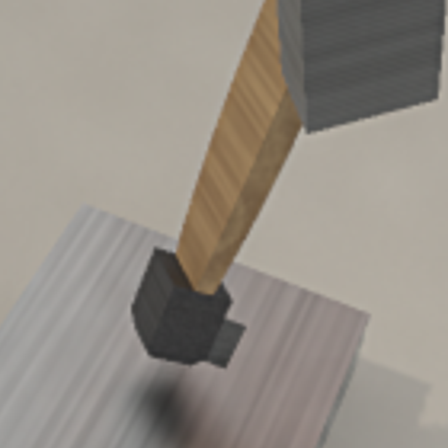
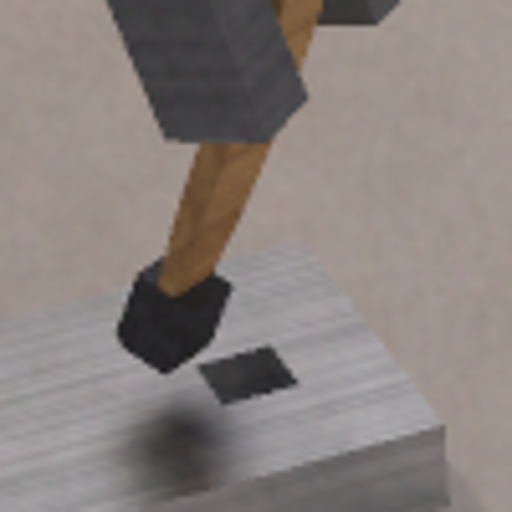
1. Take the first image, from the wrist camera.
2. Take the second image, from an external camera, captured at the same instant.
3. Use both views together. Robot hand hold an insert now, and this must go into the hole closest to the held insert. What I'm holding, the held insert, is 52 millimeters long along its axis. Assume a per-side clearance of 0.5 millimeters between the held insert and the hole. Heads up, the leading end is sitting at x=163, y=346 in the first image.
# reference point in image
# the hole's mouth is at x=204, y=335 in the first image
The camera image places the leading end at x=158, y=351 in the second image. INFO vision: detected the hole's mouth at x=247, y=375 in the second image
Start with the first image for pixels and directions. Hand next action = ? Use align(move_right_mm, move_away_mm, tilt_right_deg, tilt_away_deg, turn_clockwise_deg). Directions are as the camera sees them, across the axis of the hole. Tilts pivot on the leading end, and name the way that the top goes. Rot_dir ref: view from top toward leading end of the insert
align(4.2, 6.5, -16, -15, 36)

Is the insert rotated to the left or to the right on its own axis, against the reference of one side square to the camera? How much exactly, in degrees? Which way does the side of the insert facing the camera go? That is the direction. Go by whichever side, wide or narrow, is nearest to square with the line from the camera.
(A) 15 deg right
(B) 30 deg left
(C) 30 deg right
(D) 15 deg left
C
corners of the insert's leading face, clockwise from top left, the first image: x=134, y=327, x=176, y=337, x=191, y=366, x=148, y=356
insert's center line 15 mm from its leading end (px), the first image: x=219, y=212
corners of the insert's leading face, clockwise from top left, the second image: x=122, y=347, x=152, y=327, x=194, y=356, x=165, y=376
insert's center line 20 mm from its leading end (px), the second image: x=222, y=179
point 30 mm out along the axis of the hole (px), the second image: x=222, y=91
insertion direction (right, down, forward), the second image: [0.04, 0.88, 0.47]
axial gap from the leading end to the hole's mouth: 3.5 mm
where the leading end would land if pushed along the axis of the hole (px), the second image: x=161, y=384
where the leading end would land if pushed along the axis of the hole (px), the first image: x=160, y=372
